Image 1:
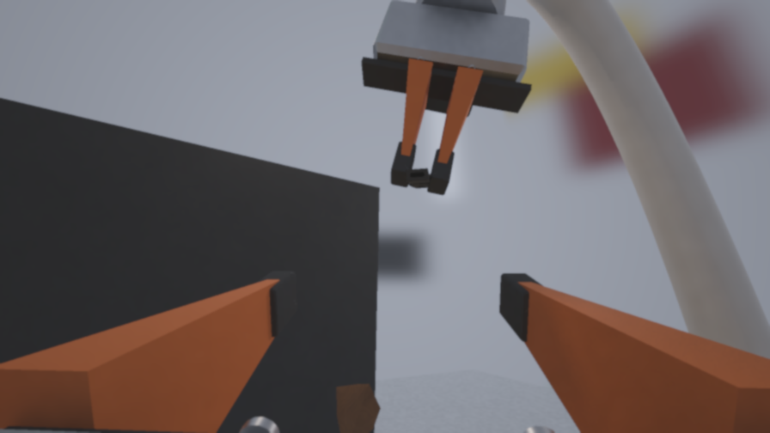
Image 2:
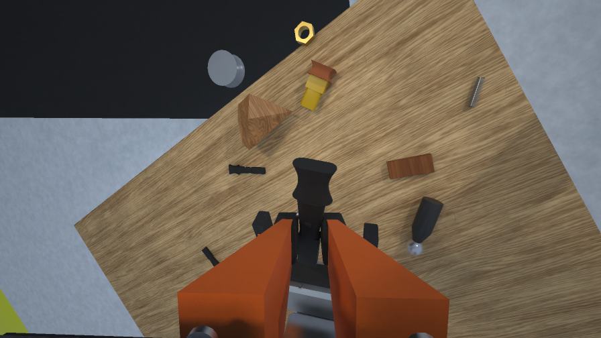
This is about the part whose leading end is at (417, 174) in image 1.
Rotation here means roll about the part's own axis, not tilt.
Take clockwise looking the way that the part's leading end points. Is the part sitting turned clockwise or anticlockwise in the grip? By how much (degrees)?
clockwise, 15°

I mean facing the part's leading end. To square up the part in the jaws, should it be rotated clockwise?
yes

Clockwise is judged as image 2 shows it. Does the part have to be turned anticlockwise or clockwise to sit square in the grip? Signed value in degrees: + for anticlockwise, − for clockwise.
15

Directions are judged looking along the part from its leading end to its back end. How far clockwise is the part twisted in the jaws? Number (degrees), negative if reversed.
-15
